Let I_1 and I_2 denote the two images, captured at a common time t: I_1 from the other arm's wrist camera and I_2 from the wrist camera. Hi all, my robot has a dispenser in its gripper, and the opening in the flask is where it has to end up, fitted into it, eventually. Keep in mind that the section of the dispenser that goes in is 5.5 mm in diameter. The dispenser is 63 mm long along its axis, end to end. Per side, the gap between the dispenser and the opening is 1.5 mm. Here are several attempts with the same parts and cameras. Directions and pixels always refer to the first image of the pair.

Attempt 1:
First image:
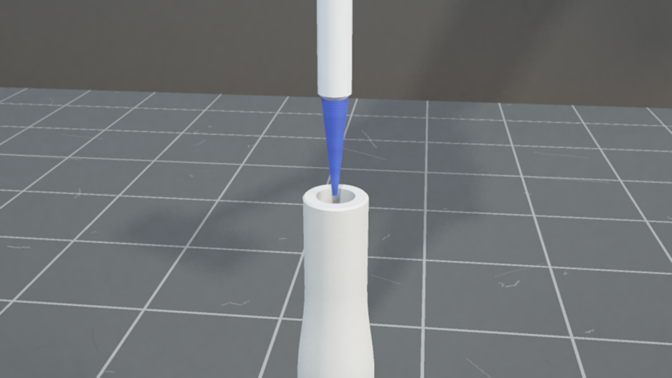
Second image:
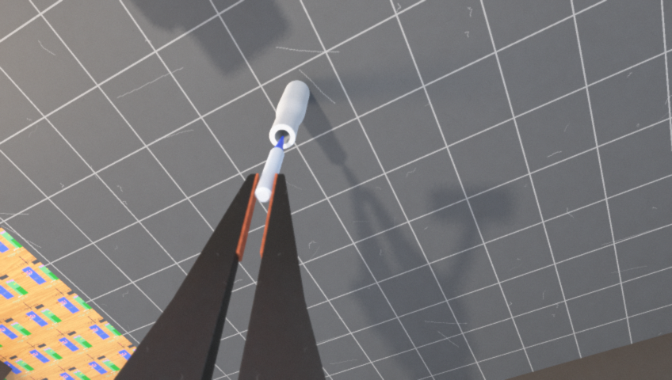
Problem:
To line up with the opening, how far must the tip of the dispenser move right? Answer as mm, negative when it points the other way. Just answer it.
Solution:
0.2
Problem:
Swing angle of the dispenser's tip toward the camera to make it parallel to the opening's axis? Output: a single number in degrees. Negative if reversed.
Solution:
0
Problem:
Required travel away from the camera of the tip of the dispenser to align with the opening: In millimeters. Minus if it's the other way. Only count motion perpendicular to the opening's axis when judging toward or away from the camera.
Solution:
-0.1

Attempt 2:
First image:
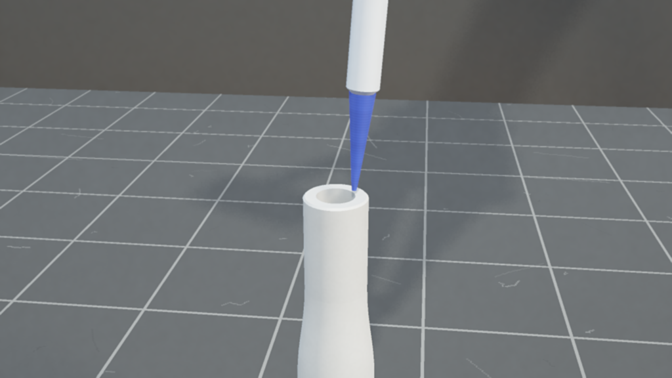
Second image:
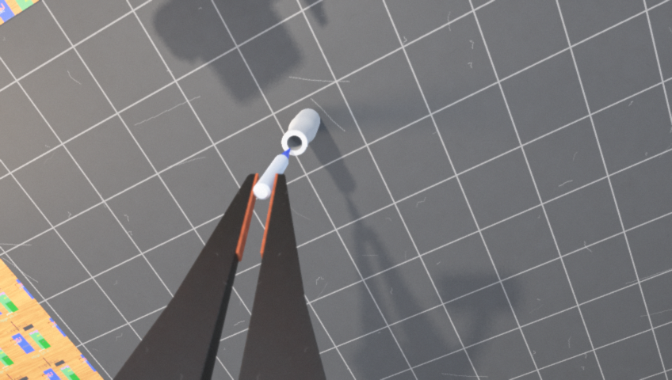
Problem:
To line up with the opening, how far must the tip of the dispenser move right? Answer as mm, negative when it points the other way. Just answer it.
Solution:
-3.9
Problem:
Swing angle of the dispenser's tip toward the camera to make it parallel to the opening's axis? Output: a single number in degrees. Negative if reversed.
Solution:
-2
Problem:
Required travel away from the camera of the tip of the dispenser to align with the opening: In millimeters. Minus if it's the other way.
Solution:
-1.1

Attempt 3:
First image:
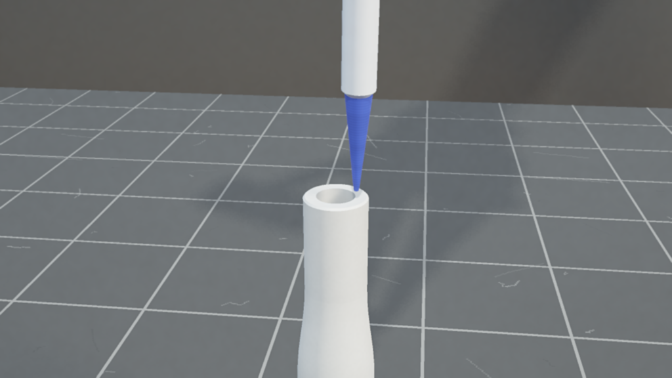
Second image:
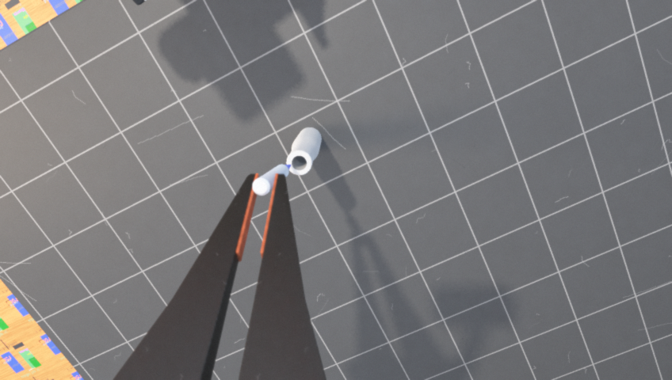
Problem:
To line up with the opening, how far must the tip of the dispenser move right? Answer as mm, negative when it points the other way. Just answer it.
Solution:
-4.3
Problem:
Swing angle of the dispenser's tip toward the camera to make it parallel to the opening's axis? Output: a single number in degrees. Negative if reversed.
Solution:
6
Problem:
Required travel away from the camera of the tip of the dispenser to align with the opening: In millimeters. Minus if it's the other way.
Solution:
2.0

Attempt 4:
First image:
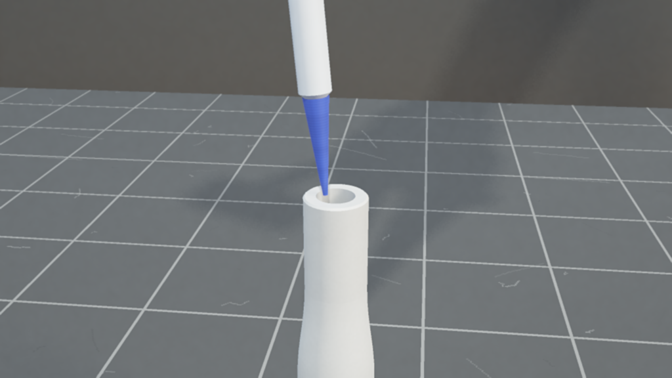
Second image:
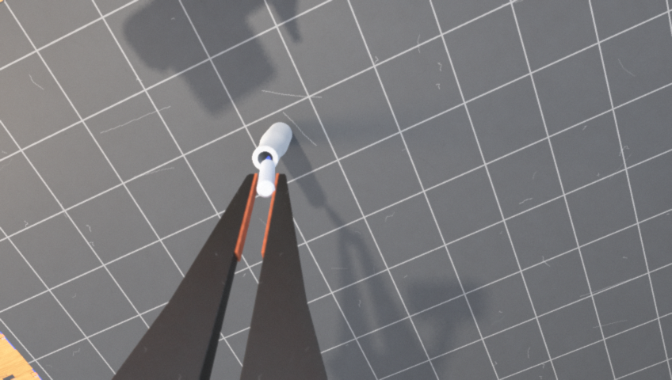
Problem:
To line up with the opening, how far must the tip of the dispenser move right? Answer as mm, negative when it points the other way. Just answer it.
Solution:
2.2
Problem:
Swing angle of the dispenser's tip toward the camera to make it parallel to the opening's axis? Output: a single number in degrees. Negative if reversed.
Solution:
-3
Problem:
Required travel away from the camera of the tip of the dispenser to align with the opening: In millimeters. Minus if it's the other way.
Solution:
-0.1

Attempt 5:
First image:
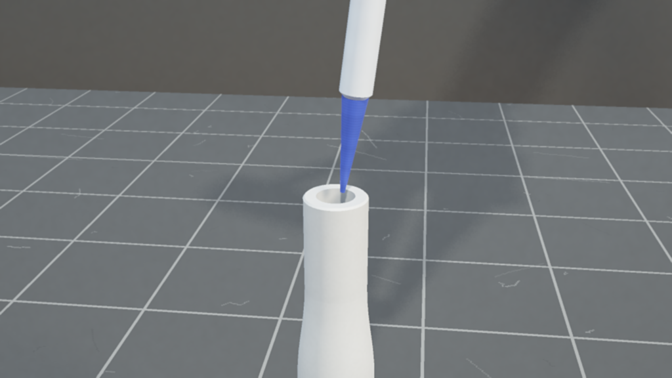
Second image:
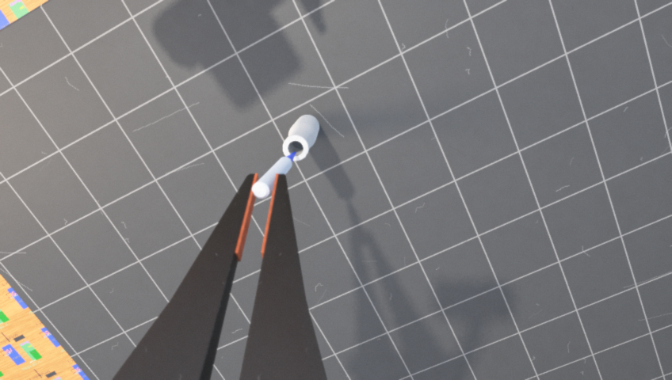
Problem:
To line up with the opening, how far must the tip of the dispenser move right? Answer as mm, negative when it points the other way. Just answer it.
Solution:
-1.4
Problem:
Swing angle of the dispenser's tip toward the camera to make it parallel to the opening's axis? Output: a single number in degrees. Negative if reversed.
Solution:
2
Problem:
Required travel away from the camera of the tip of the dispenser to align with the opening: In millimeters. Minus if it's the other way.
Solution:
-1.8
